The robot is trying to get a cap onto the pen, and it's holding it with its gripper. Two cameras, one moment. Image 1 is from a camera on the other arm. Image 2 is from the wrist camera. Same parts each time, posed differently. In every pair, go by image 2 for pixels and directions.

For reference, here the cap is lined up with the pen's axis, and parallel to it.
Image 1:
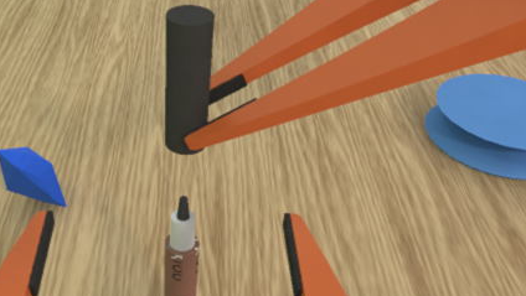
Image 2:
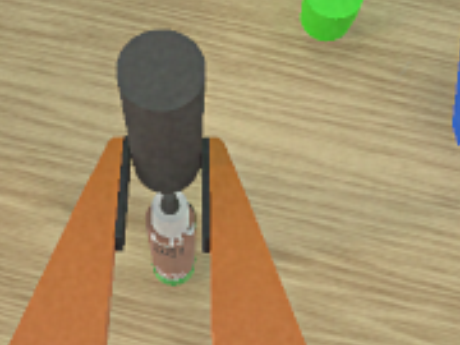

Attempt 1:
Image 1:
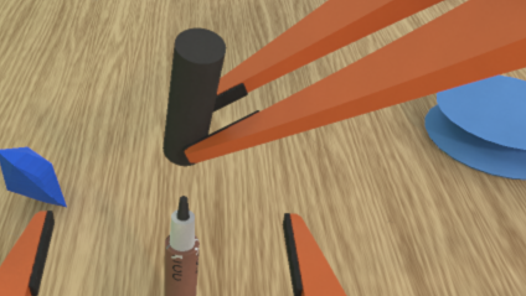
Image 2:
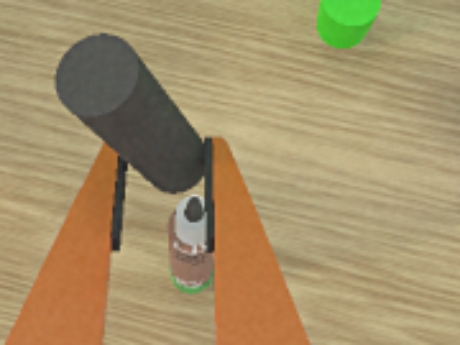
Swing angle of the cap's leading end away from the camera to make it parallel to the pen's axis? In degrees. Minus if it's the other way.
-0.9

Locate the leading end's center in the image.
(176, 161)

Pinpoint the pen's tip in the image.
(194, 202)

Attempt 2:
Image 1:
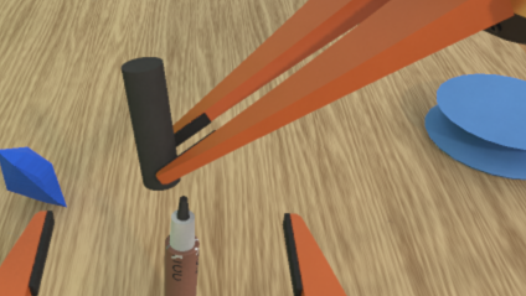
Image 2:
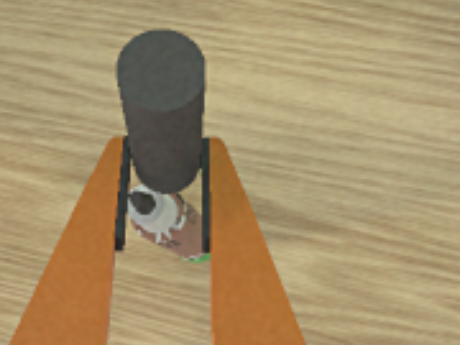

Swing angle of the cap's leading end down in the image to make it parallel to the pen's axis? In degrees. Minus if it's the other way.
-6.7

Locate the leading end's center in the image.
(167, 162)

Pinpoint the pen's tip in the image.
(135, 197)

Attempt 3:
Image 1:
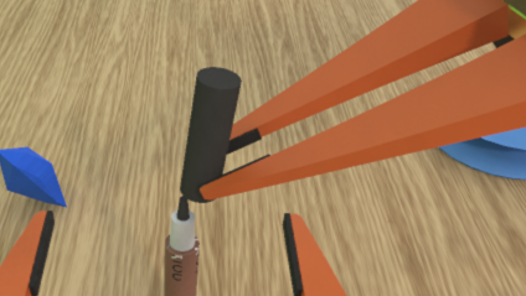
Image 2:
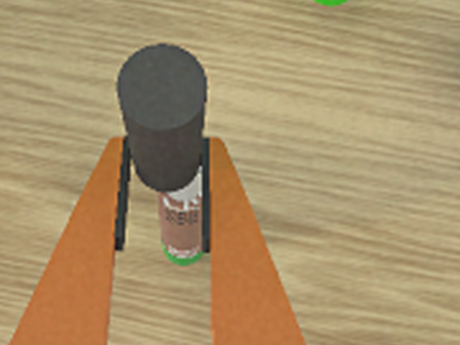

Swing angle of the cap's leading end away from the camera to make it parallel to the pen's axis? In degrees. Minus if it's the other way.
-5.5

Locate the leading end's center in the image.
(166, 160)

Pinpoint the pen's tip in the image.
(183, 148)

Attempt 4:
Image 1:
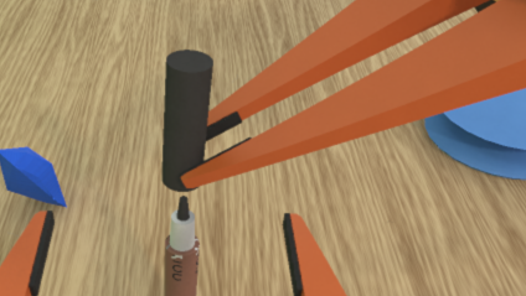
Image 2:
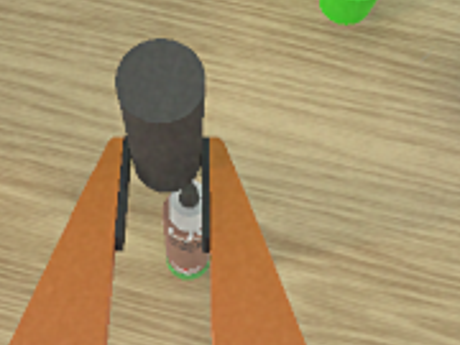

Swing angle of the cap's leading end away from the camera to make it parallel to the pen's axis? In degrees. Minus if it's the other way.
-1.6

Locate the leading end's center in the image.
(167, 160)

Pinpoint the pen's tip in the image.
(189, 187)

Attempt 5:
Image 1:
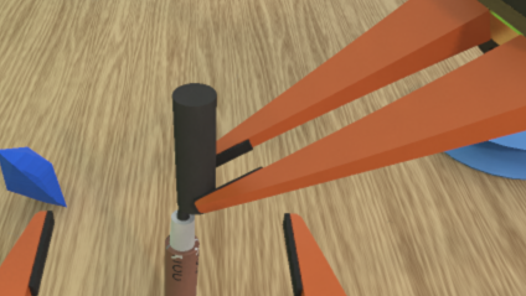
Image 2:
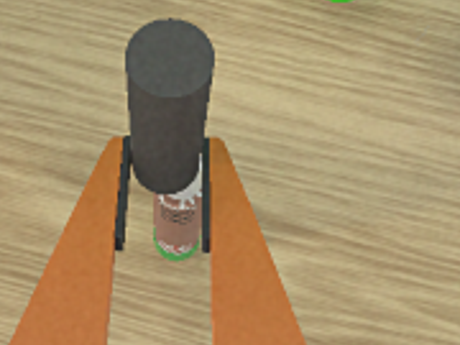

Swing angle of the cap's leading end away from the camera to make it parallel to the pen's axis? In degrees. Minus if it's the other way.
+3.0

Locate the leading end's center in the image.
(165, 163)

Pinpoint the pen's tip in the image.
(183, 147)
